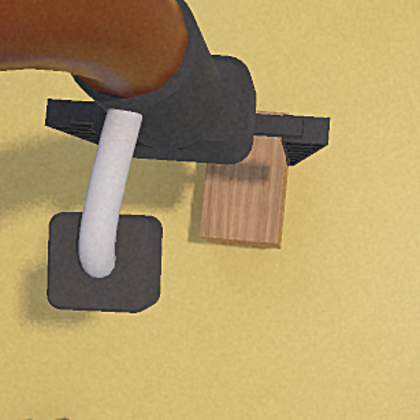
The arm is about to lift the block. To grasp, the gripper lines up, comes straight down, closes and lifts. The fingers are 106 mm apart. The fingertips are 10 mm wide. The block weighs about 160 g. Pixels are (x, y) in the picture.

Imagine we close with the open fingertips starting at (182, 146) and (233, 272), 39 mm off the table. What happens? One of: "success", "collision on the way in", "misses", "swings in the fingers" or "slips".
slips
